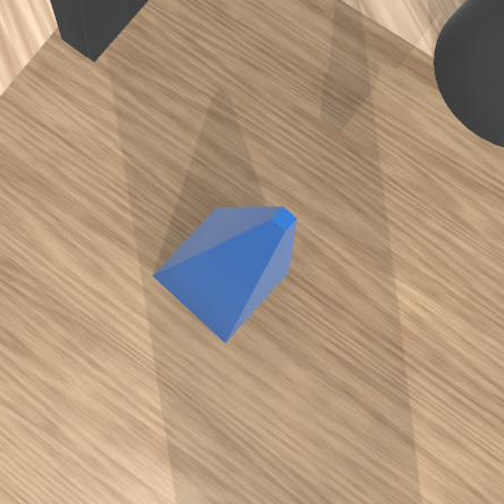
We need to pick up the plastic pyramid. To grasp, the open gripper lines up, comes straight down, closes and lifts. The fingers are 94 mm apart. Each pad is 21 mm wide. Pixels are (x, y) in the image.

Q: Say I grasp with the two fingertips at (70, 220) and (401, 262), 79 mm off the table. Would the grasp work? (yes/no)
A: yes
